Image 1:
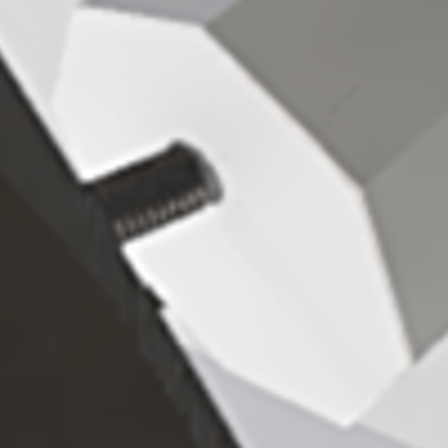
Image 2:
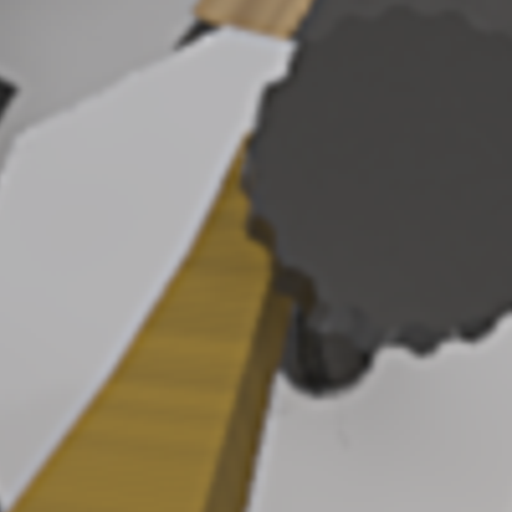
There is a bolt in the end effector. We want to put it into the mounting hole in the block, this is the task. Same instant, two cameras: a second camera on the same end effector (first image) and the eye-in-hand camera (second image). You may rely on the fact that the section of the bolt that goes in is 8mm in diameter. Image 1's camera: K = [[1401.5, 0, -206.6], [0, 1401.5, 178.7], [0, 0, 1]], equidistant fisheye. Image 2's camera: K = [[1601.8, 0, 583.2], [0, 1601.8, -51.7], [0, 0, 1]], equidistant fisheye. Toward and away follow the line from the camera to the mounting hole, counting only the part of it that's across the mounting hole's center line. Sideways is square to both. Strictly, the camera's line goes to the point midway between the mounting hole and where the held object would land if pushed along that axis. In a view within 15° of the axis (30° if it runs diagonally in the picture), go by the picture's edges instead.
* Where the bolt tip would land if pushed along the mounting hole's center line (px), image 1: (195, 172)
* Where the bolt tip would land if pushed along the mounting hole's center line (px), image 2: (325, 349)
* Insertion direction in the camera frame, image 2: [-0.02, 0.46, 0.89]
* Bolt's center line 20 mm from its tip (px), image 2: (355, 285)
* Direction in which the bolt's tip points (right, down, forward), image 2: [-0.26, 0.44, 0.86]
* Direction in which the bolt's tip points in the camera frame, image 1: [0.91, -0.34, 0.25]
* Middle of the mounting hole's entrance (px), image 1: (195, 172)
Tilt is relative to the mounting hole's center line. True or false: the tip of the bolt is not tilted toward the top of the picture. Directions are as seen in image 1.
True
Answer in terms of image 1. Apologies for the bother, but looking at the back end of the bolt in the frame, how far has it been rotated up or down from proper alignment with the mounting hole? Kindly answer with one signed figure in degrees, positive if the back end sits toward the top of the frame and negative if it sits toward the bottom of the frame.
+13°
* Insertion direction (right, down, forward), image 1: [0.80, -0.55, 0.22]
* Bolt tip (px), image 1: (188, 177)
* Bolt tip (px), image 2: (323, 346)
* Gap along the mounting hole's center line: 1 mm
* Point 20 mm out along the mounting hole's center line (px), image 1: (55, 281)
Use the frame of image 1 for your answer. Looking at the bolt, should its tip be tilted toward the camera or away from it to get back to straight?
toward
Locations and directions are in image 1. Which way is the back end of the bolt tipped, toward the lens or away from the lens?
Toward the lens
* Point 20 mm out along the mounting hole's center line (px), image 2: (288, 285)
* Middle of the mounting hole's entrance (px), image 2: (325, 349)
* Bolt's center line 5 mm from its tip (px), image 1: (150, 193)
